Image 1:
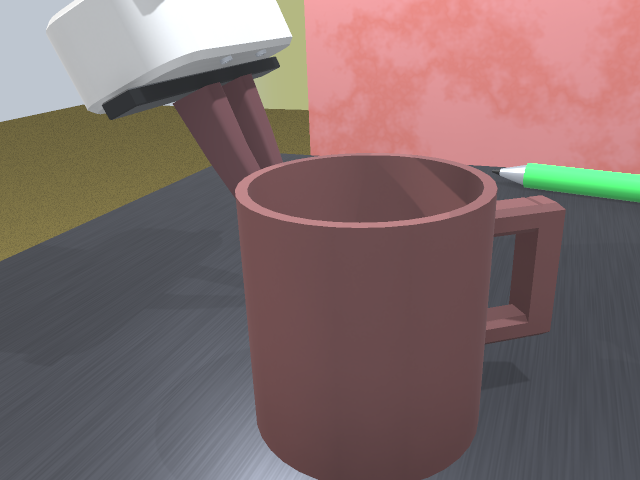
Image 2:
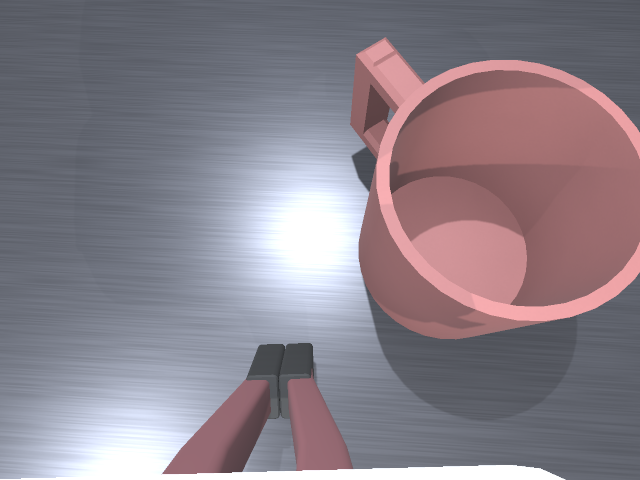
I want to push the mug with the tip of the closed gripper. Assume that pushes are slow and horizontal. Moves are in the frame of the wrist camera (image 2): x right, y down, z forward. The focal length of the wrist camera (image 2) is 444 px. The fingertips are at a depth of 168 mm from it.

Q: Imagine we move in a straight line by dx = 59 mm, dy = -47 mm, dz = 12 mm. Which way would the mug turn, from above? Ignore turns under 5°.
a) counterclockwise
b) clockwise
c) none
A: c

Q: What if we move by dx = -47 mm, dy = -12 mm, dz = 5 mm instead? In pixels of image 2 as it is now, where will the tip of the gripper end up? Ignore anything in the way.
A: (165, 326)
